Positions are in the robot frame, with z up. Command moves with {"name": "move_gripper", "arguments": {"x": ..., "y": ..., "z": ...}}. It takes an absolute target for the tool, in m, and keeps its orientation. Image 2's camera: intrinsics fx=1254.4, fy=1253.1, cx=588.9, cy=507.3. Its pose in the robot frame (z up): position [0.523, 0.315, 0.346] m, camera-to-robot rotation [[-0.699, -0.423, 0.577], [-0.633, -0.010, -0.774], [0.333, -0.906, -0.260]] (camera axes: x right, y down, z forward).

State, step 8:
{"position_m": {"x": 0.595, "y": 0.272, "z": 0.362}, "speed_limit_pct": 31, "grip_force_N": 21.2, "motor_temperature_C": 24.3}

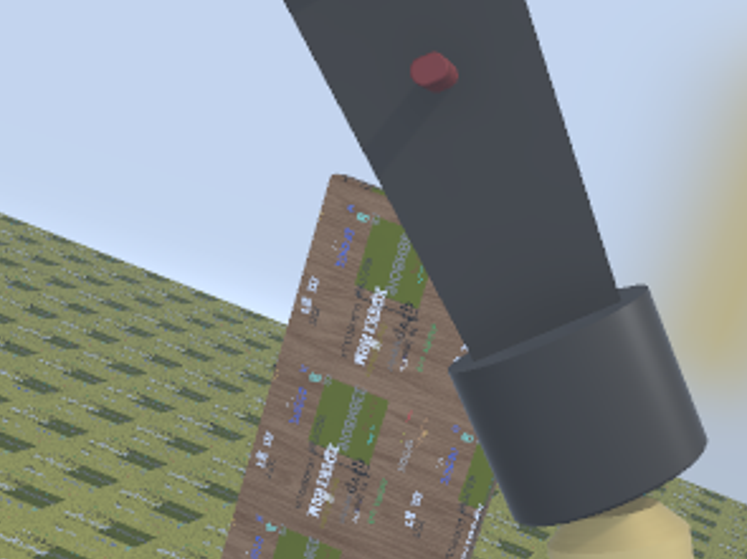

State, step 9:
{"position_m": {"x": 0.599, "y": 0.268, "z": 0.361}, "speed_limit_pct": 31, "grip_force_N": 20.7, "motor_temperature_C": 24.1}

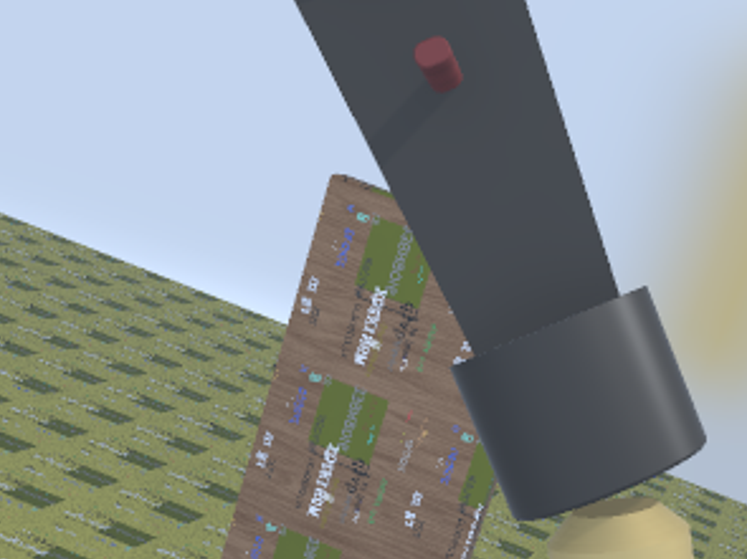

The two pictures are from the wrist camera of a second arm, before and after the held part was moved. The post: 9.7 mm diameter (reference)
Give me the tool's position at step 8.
{"x": 0.595, "y": 0.272, "z": 0.362}

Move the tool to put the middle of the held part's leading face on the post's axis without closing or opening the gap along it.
{"name": "move_gripper", "arguments": {"x": 0.599, "y": 0.268, "z": 0.361}}
